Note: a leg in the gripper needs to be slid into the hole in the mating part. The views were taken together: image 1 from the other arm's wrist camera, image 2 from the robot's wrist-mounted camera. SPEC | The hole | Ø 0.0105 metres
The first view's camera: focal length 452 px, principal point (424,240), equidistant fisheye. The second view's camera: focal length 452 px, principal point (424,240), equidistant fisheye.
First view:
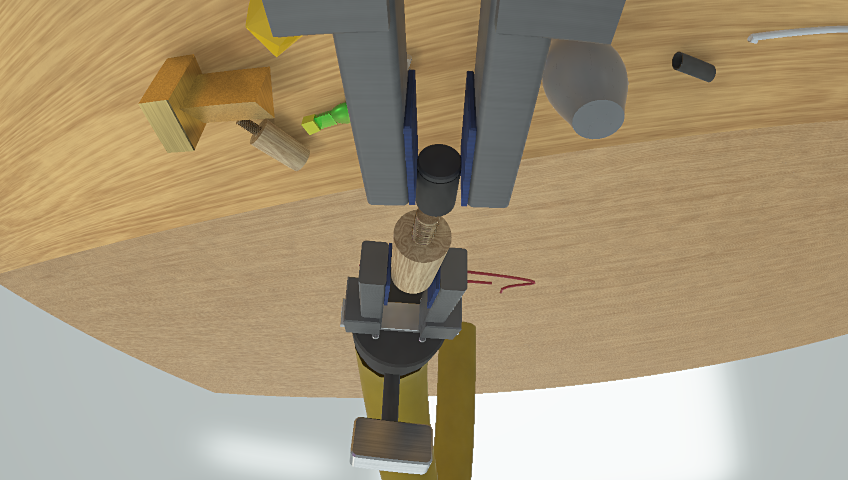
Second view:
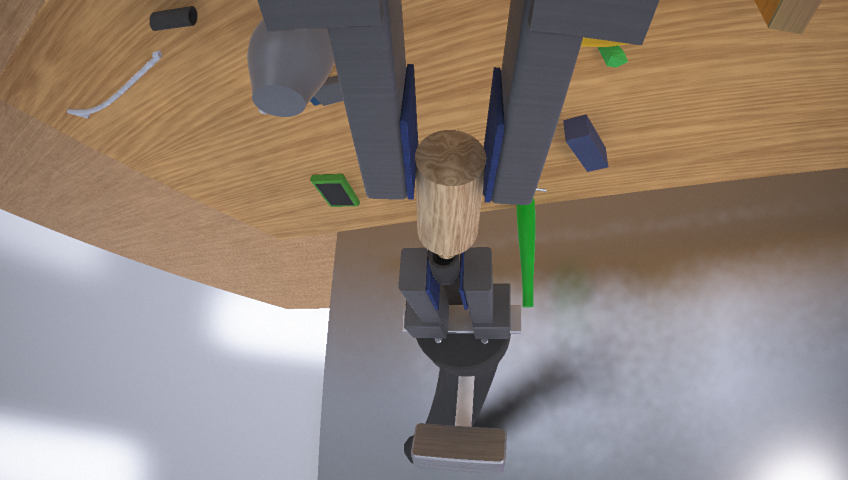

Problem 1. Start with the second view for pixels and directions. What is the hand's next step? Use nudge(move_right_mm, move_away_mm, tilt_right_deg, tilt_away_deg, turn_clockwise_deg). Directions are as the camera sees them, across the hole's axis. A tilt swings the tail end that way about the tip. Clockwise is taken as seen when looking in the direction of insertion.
nudge(-1.9, 1.3, -5, -3, 0)
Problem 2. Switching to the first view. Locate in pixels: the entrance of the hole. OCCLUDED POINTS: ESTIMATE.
(435,200)
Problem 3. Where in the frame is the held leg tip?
(428,213)
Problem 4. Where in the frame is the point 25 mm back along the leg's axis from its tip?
(421,239)
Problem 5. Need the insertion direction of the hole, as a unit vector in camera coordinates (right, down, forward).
[0.04, -0.46, -0.89]
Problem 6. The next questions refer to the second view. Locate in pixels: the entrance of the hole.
(443,254)
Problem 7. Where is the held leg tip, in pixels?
(446,249)
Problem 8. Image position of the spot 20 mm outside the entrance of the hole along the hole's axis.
(440,237)
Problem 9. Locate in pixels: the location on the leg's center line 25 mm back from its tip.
(447,222)
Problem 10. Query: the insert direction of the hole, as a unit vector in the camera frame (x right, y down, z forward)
[0.11, 0.40, 0.91]
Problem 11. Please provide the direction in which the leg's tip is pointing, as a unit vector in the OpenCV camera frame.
[0.02, 0.45, 0.89]
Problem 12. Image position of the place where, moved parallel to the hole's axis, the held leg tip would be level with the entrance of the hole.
(447,256)
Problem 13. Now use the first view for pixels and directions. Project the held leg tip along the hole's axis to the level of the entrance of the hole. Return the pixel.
(429,201)
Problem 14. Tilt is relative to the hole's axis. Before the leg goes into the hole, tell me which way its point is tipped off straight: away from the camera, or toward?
Toward
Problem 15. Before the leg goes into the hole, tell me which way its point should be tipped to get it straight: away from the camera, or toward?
Away
